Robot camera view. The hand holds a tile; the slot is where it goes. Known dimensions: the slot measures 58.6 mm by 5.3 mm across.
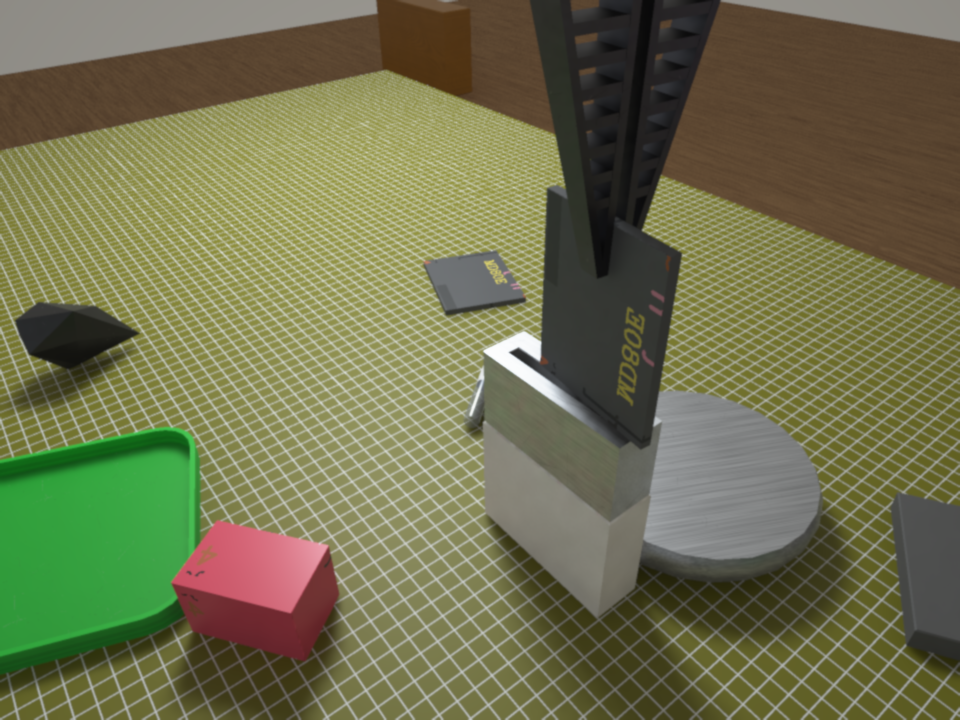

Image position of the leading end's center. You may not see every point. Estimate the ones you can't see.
(591, 401)
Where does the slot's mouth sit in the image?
(564, 384)
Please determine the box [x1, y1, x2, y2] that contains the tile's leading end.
[539, 360, 650, 450]
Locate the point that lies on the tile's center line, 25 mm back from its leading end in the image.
(596, 346)
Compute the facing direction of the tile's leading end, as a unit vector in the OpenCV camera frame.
[0.02, 0.80, 0.59]
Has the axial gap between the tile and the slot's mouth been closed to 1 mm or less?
Yes
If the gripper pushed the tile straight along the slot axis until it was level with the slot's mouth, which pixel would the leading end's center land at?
(591, 402)
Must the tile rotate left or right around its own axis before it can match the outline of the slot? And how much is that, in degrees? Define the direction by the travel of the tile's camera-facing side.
7 degrees right
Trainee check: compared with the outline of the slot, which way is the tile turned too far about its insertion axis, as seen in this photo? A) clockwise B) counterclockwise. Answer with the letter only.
A
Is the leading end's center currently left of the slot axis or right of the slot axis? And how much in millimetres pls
10 mm right
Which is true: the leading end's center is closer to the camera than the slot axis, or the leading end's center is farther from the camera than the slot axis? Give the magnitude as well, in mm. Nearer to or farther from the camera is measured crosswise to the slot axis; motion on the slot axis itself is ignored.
9 mm closer
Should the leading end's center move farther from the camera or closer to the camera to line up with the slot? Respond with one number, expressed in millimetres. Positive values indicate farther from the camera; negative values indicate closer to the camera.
+9
